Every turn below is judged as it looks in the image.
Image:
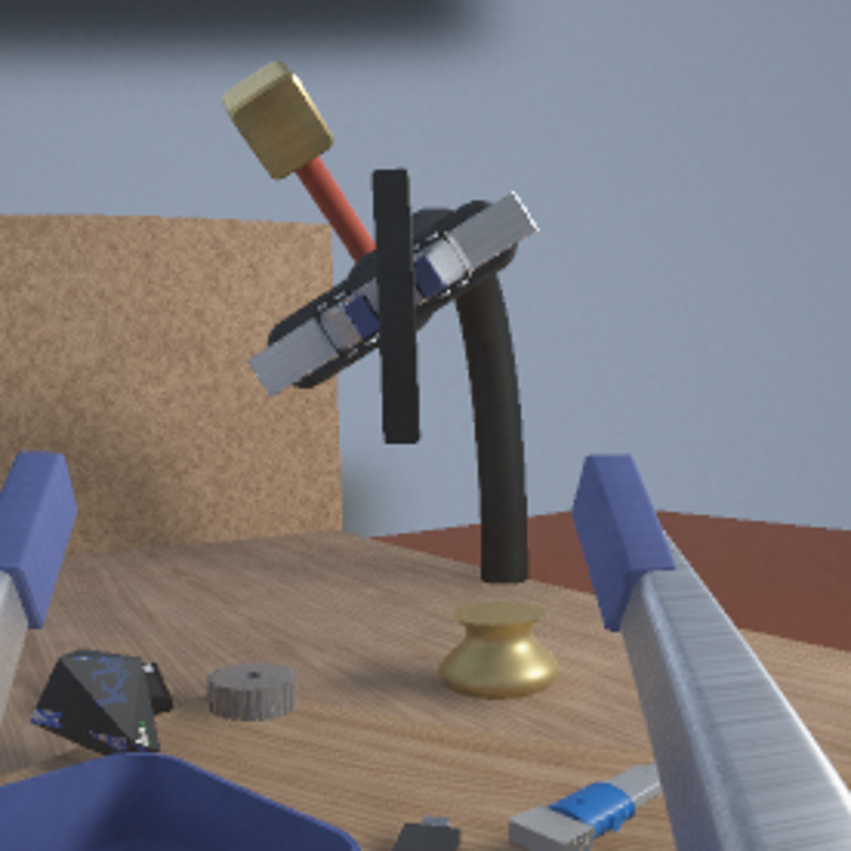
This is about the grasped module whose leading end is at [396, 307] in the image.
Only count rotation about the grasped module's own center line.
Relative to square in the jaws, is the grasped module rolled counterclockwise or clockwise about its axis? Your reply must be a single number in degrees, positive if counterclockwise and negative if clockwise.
-30.0
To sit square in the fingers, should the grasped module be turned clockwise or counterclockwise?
counterclockwise
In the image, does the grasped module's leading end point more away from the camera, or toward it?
toward
